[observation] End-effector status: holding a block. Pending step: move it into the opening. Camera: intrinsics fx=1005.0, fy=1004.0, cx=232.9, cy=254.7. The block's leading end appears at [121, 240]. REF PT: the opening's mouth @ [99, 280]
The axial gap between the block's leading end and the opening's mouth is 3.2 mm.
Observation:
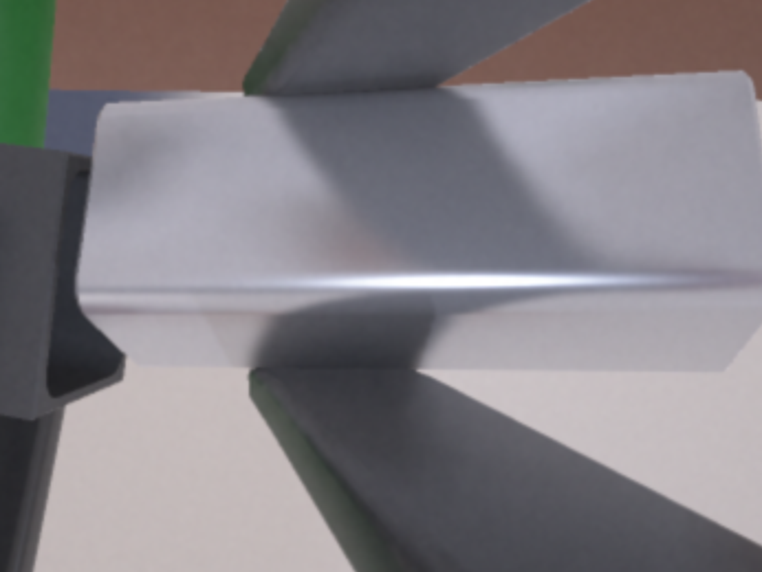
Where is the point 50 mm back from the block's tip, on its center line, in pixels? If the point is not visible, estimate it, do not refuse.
[532, 232]
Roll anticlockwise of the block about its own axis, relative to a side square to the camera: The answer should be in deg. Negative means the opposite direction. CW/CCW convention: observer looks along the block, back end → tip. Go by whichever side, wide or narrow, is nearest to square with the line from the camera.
-24
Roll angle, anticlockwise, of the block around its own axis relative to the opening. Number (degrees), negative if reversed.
-24
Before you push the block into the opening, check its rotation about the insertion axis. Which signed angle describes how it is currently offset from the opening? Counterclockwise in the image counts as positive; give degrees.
-24°
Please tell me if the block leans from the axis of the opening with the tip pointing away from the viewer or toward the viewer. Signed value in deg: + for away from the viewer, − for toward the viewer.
1
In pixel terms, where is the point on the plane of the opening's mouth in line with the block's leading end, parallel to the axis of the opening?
[97, 237]
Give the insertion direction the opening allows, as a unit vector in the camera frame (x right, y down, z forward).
[-0.97, -0.14, 0.22]
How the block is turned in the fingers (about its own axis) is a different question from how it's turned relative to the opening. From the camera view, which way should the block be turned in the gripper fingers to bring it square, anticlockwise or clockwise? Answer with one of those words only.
anticlockwise
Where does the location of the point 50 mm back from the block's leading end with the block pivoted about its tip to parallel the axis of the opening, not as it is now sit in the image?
[527, 298]
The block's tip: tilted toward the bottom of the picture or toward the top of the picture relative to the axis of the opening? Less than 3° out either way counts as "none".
Down
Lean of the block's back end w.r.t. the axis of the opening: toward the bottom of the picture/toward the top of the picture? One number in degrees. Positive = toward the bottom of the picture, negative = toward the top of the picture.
-9
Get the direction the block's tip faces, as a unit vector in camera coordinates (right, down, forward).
[-0.97, 0.01, 0.22]
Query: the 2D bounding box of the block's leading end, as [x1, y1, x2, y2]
[71, 98, 160, 368]
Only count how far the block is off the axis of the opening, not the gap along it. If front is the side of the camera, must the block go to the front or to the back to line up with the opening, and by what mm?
To the back, 2.9 mm.
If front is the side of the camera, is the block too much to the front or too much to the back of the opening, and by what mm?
Too much to the front, 2.9 mm.
